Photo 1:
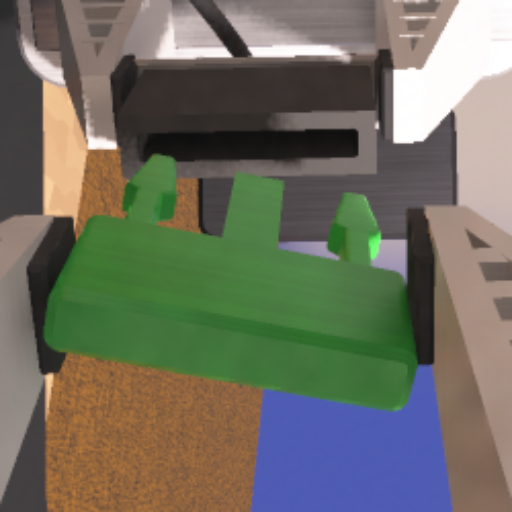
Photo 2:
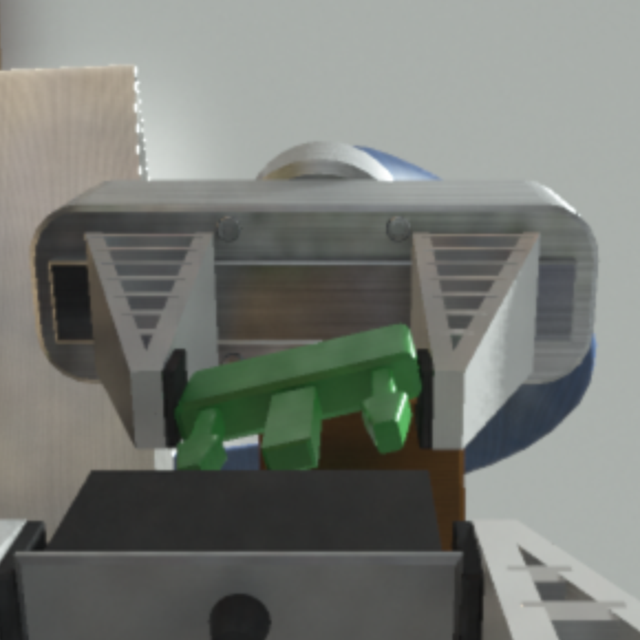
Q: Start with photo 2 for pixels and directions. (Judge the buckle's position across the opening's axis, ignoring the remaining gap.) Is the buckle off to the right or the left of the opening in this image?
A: The right

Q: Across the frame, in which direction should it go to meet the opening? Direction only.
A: left
